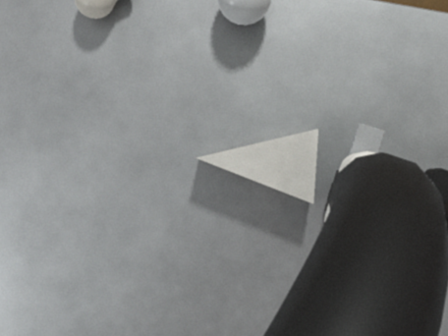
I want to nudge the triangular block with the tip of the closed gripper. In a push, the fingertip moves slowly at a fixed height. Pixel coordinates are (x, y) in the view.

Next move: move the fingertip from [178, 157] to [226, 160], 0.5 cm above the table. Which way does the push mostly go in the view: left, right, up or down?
right

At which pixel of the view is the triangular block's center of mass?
[275, 163]

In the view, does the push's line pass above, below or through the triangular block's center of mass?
Through it

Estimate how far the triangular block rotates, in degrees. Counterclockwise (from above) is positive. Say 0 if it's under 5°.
0
